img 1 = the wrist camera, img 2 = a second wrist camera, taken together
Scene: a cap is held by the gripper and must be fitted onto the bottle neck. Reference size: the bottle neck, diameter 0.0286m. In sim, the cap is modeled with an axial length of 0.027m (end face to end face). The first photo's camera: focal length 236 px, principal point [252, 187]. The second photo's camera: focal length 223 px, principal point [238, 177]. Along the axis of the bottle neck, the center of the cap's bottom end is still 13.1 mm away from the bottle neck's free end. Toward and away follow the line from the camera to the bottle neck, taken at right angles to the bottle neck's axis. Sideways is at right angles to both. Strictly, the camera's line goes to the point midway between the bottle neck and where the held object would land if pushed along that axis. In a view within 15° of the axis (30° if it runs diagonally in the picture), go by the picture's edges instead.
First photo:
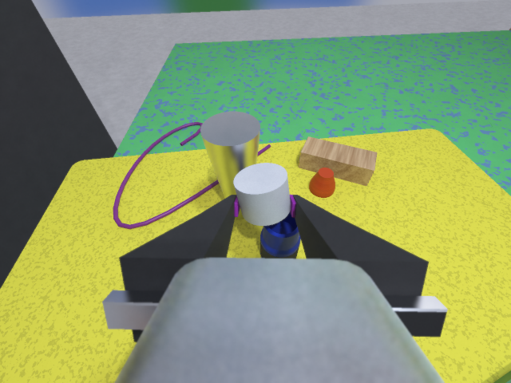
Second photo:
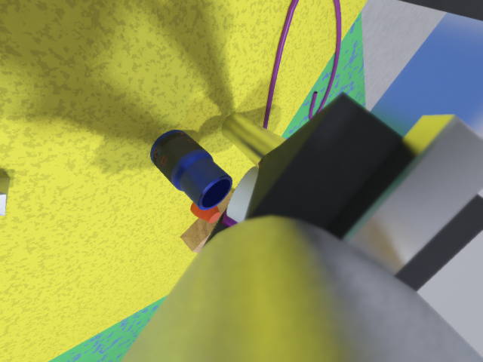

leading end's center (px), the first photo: [265, 208]
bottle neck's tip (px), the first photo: [282, 220]
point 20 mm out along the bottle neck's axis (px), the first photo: [284, 203]
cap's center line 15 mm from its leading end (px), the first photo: [262, 191]
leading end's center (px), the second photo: [242, 191]
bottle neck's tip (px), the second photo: [216, 193]
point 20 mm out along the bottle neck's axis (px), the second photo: [237, 214]
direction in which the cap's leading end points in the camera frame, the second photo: [-0.84, -0.47, 0.28]
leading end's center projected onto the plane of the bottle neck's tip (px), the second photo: [228, 178]
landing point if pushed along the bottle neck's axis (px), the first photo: [265, 218]
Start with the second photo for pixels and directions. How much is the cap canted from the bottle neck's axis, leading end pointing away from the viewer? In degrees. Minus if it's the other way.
-8.4
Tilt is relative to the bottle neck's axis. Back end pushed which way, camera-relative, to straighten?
Toward the camera.
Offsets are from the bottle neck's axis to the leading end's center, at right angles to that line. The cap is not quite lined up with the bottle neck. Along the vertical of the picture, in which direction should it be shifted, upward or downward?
Downward
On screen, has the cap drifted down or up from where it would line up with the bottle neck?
Up
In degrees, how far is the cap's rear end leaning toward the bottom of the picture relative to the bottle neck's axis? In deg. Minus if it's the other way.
-12.3
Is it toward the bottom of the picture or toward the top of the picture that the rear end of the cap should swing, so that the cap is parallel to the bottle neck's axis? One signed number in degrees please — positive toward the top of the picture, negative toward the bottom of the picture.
-12.3
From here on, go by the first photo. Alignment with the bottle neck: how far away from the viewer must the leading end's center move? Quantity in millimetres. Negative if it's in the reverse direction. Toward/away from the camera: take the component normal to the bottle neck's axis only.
0
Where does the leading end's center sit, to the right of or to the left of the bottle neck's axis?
left
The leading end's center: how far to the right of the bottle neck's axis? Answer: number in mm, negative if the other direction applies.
-12
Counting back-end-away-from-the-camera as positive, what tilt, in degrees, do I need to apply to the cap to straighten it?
-11.0 degrees
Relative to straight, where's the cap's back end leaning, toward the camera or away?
It's leaning away from the camera.
